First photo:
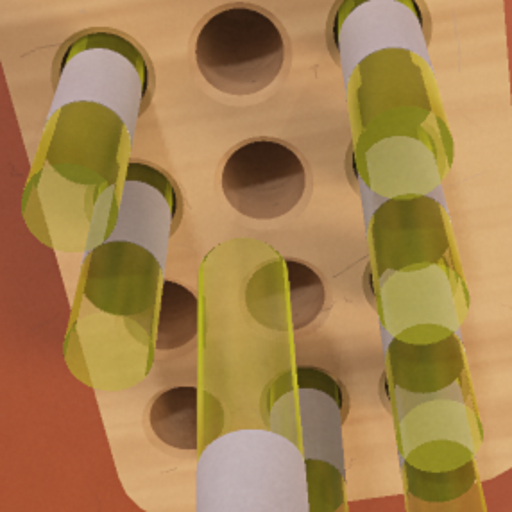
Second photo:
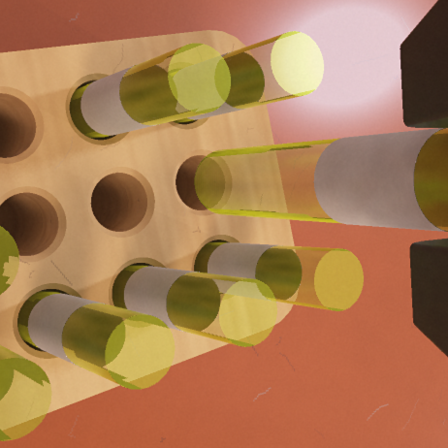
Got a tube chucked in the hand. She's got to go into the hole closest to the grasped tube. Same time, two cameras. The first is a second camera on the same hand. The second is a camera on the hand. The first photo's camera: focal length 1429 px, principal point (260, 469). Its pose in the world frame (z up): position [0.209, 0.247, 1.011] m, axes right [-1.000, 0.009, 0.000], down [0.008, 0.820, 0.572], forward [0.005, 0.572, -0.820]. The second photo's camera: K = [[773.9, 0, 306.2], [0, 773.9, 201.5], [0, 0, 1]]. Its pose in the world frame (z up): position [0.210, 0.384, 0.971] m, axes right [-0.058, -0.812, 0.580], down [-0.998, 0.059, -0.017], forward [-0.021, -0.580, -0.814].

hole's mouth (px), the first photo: (263, 184)
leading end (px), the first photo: (242, 273)
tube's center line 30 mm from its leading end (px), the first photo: (249, 431)
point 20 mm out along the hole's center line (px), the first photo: (263, 249)
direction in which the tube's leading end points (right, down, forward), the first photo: [-0.03, -0.63, 0.77]
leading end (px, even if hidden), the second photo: (222, 182)
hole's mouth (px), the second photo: (122, 202)
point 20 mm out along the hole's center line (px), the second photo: (166, 200)
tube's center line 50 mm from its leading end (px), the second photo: (424, 179)
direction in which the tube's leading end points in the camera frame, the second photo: [-0.52, -0.02, 0.86]
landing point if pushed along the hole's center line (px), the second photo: (138, 188)
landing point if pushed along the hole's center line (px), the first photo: (245, 159)
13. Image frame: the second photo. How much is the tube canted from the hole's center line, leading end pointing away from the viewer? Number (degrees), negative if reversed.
4.4
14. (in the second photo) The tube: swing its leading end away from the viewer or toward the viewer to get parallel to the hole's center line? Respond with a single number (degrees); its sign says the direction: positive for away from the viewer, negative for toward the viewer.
-4.4
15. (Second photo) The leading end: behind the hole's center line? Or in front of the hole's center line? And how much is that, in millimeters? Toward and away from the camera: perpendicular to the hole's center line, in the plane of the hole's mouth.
behind, 4 mm
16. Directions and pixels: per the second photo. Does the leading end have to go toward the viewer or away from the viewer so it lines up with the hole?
toward
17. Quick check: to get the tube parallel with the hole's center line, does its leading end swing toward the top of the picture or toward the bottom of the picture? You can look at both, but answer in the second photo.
down
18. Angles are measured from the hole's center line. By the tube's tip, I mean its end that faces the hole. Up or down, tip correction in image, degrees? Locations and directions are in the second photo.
Down 1.7°
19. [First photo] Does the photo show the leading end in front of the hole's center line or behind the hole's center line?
in front
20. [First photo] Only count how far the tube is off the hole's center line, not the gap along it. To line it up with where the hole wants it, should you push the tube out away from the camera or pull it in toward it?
Push out
